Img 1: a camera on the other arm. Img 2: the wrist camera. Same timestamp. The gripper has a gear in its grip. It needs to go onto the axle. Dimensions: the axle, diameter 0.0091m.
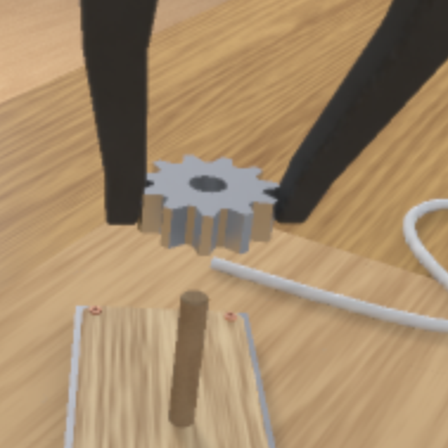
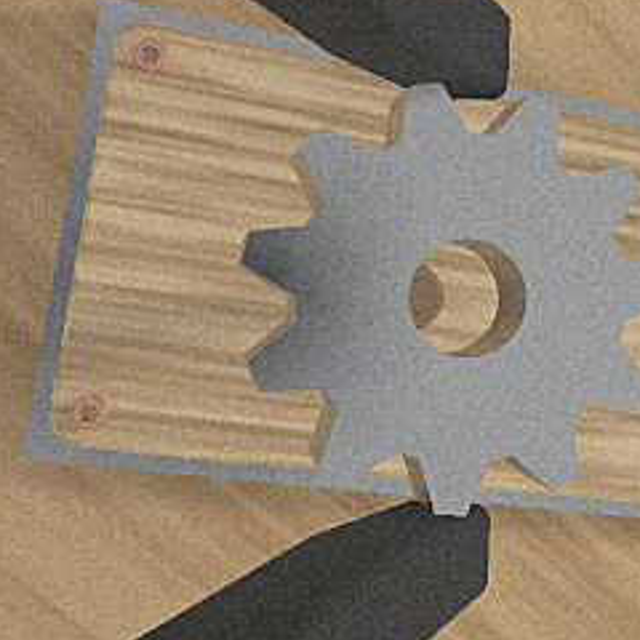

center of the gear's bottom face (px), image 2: (444, 297)
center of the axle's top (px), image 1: (195, 296)

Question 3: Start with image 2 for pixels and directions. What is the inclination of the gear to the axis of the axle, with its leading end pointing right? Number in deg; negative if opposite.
0
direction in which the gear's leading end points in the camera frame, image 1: [-0.03, 0.84, 0.54]

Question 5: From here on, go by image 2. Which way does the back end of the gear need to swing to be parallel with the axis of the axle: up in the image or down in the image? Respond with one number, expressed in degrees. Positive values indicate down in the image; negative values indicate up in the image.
0
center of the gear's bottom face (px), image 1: (203, 222)
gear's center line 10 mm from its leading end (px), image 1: (207, 191)
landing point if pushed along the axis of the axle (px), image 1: (195, 296)
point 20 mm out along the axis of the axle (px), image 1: (201, 240)
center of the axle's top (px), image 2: (408, 296)
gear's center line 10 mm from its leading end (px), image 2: (463, 298)
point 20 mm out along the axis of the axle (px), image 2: (437, 297)
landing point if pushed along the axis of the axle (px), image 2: (405, 296)

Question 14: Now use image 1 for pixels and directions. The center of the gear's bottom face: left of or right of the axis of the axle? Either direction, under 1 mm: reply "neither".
neither

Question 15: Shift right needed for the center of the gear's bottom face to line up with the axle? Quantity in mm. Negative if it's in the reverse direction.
-0.1
